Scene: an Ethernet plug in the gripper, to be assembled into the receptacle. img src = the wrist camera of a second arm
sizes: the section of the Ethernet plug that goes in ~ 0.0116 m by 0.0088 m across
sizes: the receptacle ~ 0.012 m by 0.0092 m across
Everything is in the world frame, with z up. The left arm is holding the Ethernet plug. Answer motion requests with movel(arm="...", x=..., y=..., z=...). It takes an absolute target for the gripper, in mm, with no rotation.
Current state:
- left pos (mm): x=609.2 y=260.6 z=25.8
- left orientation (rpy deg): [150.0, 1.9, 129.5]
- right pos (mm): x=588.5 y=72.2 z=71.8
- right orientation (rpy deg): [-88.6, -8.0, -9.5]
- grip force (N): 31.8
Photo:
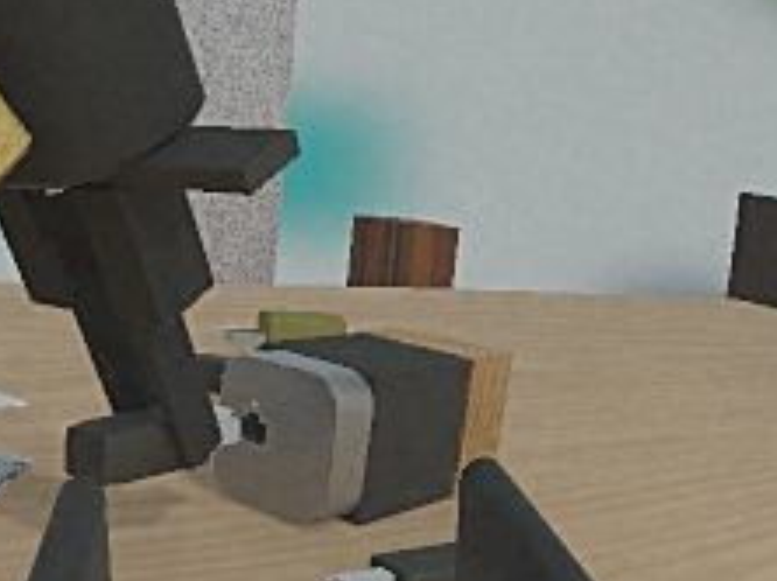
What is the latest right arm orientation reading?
[-88.6, -8.0, -9.5]
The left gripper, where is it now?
x=609.2 y=260.6 z=25.8
